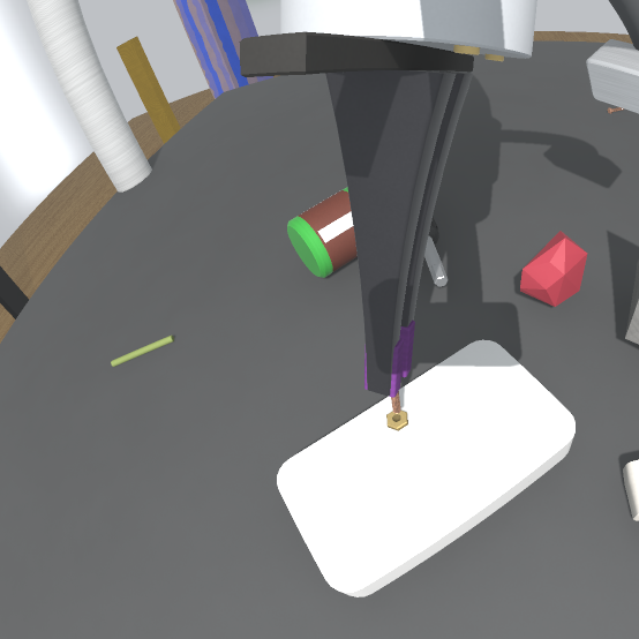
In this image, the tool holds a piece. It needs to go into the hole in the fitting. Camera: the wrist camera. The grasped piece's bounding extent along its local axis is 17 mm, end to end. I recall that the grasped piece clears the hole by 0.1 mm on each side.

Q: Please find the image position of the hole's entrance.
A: (396, 418)
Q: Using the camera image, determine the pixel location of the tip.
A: (396, 410)
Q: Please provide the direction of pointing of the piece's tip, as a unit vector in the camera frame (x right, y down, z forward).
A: [0.10, 0.82, 0.57]
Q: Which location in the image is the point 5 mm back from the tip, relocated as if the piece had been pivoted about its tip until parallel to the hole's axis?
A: (394, 403)
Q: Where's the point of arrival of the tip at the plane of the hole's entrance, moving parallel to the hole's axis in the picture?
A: (400, 420)
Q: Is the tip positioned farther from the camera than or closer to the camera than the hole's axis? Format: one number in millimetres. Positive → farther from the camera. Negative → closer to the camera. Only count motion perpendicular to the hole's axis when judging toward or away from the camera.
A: -2
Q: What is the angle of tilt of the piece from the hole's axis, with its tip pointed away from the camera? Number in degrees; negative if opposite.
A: -15
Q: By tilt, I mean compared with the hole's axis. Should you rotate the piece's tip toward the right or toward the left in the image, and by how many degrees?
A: Toward the right, 10°
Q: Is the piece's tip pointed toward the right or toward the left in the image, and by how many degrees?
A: Toward the left, 10°
